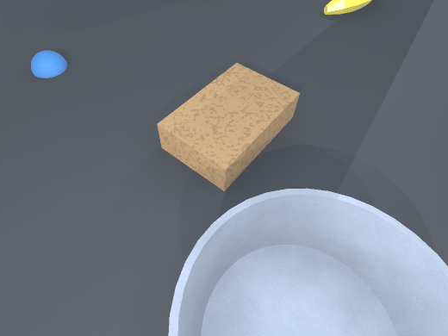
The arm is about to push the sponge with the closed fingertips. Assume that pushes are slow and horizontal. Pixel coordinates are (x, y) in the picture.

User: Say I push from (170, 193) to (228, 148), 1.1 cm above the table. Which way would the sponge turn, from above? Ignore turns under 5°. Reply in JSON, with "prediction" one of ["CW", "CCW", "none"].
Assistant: {"prediction": "CCW"}
